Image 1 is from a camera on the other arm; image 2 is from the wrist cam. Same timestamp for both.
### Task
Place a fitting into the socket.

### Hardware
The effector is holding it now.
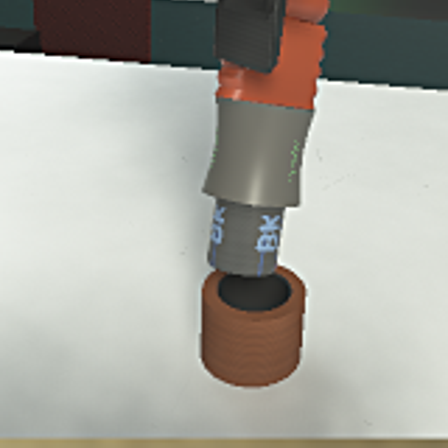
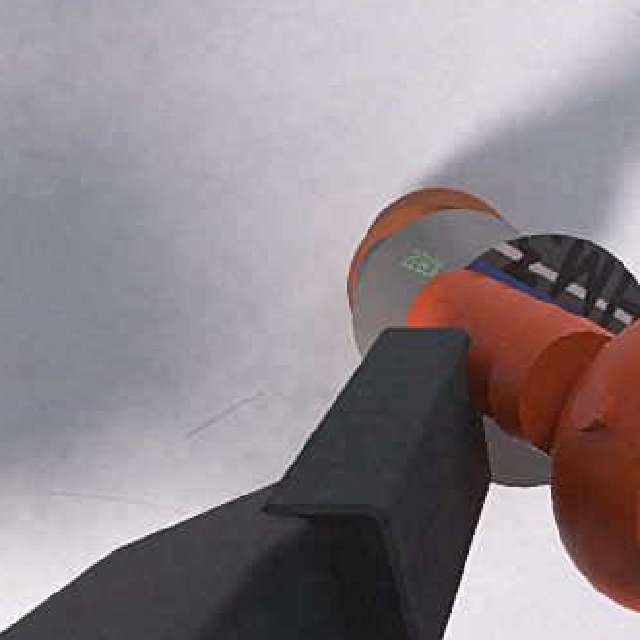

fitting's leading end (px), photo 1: (240, 266)
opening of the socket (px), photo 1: (254, 289)
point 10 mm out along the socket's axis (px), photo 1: (255, 264)
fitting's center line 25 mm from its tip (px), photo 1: (251, 195)
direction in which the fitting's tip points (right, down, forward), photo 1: [-0.15, 0.99, 0.03]
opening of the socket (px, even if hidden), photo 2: (442, 295)
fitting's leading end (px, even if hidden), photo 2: (417, 290)
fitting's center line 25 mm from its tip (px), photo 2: (462, 316)
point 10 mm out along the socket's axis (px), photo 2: (441, 307)
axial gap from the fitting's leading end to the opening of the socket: 10.7 mm
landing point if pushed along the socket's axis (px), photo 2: (419, 278)
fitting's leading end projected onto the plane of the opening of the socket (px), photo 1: (239, 292)
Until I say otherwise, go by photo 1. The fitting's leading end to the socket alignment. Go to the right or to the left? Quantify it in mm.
right, 5.1 mm
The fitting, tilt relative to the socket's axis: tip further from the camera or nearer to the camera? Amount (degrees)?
nearer, 19 degrees
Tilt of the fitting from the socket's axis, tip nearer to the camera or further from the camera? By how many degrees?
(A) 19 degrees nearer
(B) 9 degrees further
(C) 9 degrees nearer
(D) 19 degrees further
A
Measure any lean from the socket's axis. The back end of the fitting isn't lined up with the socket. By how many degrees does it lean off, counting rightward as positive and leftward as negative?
+6°
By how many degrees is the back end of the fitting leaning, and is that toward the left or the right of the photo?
6°, toward the right.
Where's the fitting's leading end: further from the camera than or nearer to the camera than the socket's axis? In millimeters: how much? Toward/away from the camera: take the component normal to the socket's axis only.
nearer, 2.2 mm
